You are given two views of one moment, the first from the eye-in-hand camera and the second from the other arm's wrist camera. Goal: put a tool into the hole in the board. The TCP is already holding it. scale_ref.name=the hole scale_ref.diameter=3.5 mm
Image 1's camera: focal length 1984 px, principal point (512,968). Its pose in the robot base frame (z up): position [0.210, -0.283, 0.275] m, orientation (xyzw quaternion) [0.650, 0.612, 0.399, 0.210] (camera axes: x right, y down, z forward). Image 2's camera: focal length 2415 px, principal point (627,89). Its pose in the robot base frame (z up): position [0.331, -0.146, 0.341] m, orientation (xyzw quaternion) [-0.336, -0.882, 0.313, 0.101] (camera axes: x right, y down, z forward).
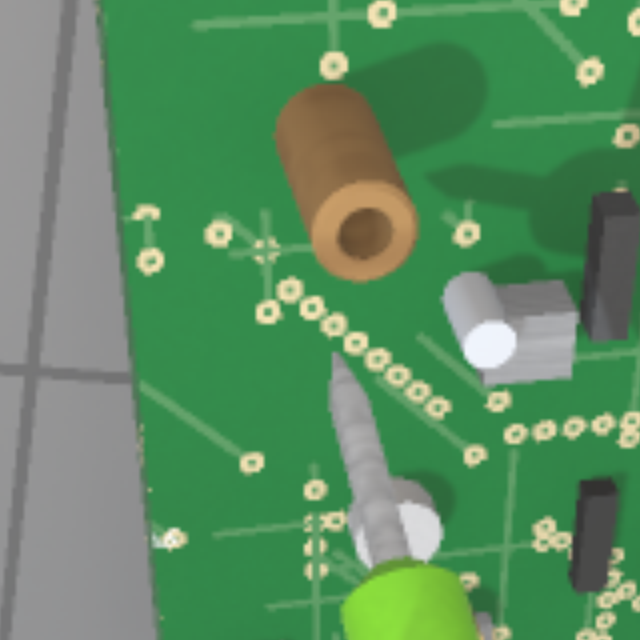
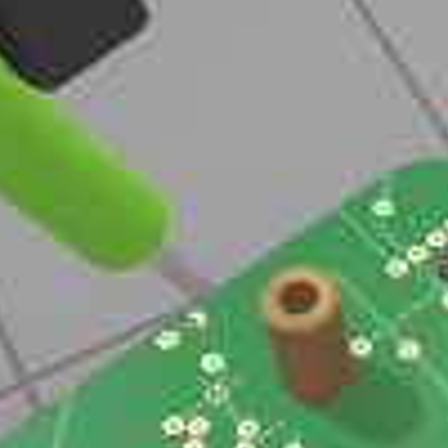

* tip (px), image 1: (335,353)
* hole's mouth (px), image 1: (366,235)
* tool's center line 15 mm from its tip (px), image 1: (389,551)
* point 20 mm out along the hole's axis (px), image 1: (442,424)
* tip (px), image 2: (216,300)
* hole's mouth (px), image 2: (298,296)
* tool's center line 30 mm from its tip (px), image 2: (56,172)
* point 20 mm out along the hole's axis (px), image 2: (264,161)
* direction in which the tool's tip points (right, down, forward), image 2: [0.26, 0.40, 0.88]
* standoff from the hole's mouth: 2.9 mm
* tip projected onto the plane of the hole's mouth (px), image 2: (222,318)
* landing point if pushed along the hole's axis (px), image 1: (326,327)
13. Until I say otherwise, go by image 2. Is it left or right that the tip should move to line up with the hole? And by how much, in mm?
right, 6.9 mm
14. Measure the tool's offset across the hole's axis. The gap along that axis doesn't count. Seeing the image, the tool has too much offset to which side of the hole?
The left
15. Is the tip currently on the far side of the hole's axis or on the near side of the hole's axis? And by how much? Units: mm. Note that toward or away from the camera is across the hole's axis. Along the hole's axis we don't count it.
0.0 mm
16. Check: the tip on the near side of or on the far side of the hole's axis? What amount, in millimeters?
0.0 mm
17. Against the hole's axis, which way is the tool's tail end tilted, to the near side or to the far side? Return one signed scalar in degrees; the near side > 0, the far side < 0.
9
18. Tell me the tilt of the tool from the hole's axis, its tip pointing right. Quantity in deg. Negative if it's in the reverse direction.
17
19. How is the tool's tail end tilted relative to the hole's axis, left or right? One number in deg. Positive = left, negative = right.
17
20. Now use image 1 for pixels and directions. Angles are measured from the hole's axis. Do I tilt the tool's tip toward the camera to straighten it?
No.
